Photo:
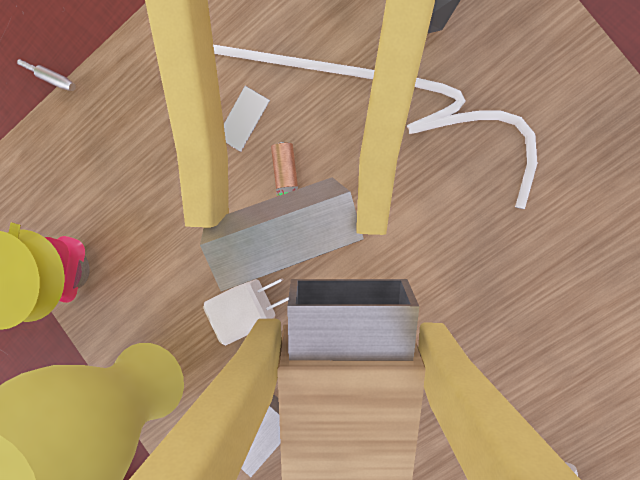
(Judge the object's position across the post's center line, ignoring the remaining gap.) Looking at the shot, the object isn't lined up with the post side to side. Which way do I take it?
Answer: Right
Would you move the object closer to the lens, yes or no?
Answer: Yes
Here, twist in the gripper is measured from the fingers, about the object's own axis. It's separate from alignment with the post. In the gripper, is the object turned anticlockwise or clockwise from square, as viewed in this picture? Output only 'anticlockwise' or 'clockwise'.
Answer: anticlockwise
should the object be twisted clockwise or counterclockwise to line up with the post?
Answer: clockwise
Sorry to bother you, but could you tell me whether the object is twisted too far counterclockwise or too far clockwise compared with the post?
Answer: Counterclockwise
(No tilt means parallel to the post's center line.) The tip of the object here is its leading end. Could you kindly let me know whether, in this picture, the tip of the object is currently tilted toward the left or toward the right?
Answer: The tip is tilted toward the right.
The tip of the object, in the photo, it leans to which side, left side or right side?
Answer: right
